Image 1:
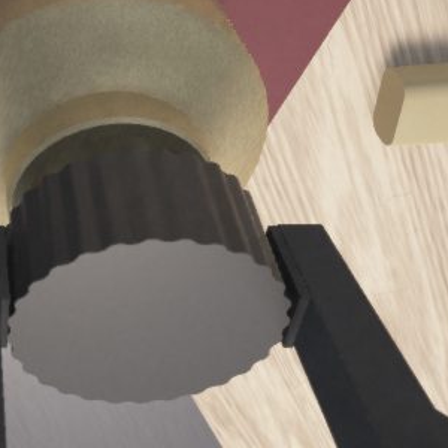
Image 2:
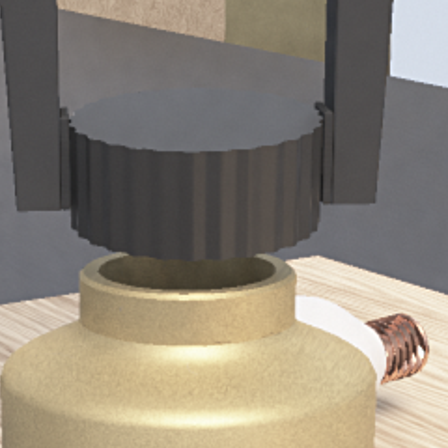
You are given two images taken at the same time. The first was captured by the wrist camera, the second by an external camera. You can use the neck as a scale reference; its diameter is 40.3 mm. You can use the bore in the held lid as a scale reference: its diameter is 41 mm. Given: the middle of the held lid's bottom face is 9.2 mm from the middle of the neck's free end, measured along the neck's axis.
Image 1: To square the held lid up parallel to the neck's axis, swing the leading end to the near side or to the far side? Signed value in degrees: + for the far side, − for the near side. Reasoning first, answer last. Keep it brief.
If it were straight, the held lid would be seen about 45° from end-on
It's seen about 51° from end-on
Its tail end leans 51 - 45 = 6° to the far side, so its leading end points to the near side
Answer: 6

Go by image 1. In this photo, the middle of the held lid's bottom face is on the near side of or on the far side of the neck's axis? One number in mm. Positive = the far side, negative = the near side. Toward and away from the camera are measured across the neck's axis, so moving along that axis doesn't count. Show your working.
Image 1: leading end at [127, 239], neck at [112, 205]
Image 2: leading end at [194, 220], neck at [187, 269]
Let g be the gap along the axis, d the offset away from image 1's camera, and s the offset to the right in image 1
s ≈ 1.3 mm
In image 1 it looks 6.5 mm out along the axis: 0.67 g + 0.74 d = 6.5
In image 2 it looks 8.9 mm out along the axis: 0.97 g - 0.21 d + 0.08 s = 8.9
Solving: g = 9.2 mm, d = 0.5 mm
Answer: 0.5

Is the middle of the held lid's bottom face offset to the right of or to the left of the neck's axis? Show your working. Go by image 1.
Leading end at [127, 239], neck at [112, 205]
Gap along the axis ≈ 9.2 mm
Pushed straight on, it lands at [119, 205]
Its miss has a component of 6.7 px right
Scale that way ≈ 5.29 px/mm
Offset = 6.7 / 5.29 = 1.3 mm
Answer: Right

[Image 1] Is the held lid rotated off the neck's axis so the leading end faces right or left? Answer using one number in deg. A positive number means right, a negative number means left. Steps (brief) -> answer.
Leading end at [127, 239]
10 mm back along its center line: [136, 284]
If it were straight, that would be at [138, 280]
The difference has a component of 2.1 px left
At about 5.89 px/mm, that's 2.1 / 5.89 = 0.4 mm
Its tail end leans asin(0.4 / 10) = 2° that way, so its leading end points right
Answer: 2

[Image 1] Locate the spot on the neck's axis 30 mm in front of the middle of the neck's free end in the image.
[142, 329]

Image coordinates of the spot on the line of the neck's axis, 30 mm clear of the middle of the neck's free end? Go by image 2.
[187, 107]

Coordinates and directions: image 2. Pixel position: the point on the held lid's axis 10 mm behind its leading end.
[194, 168]

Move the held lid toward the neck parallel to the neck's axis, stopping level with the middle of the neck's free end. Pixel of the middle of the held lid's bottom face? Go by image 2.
[194, 269]

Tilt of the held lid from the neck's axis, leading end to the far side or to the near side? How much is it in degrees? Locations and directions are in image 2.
Far side, 6°
